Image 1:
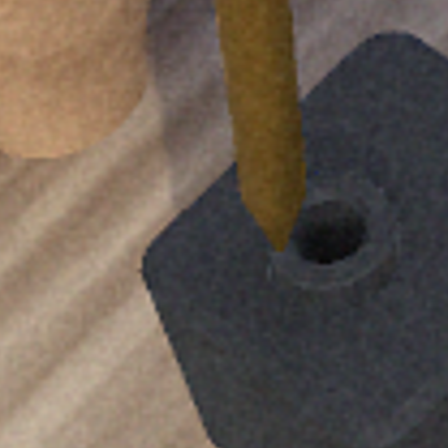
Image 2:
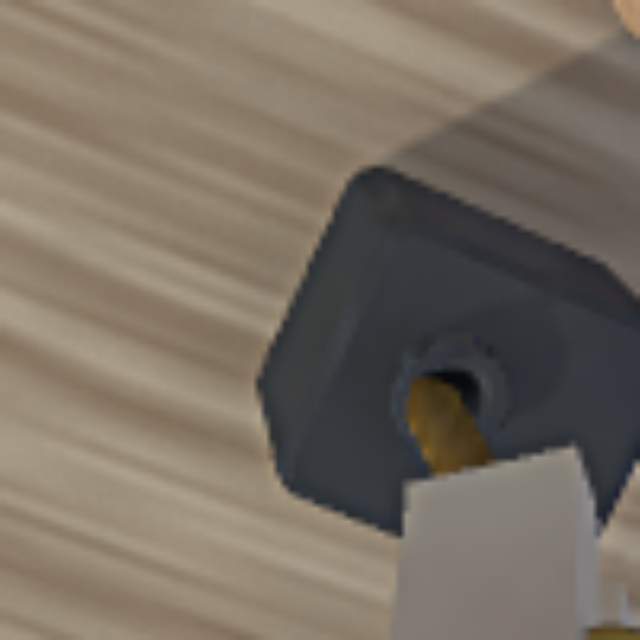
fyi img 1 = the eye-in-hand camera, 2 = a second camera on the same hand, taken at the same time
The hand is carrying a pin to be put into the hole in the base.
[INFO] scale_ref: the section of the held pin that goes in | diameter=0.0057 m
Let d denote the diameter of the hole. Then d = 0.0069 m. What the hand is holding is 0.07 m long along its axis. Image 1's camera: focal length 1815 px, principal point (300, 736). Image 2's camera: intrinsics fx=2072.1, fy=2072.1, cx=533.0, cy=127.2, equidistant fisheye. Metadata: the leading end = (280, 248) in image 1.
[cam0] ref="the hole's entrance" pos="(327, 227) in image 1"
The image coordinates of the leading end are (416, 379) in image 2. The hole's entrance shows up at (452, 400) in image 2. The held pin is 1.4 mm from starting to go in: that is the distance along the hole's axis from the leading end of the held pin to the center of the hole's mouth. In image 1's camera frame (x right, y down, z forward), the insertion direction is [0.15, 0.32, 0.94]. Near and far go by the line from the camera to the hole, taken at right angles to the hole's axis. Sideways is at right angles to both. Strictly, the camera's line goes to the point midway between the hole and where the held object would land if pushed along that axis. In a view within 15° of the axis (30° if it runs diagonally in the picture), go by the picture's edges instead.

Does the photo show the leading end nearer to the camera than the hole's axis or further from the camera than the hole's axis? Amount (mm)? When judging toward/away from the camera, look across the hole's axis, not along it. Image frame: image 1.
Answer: nearer, 2.0 mm

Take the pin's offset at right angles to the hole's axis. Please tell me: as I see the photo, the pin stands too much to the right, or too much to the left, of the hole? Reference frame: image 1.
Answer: Too much to the left

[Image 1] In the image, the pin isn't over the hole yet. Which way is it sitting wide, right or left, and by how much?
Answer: Left, 4.6 mm

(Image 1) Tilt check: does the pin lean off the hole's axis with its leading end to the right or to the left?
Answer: left
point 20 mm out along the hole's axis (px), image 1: (294, 83)
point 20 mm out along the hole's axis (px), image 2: (485, 460)
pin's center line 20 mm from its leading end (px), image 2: (457, 452)
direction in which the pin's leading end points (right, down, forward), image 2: [-0.25, -0.23, 0.94]
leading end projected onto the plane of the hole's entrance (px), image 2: (414, 375)
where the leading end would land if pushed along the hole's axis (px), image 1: (282, 257)

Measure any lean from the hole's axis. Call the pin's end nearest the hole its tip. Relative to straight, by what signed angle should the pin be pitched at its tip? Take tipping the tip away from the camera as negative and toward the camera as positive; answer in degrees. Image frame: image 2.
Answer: -5.3°

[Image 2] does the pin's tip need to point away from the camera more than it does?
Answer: yes
